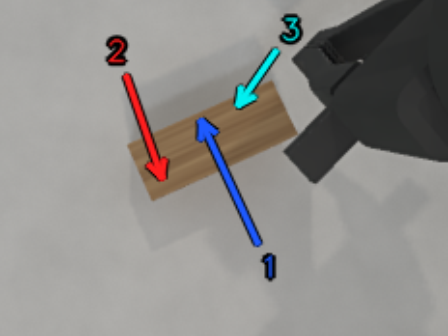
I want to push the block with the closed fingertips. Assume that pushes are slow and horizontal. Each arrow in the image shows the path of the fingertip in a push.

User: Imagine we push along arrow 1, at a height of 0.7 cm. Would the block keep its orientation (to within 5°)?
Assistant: No
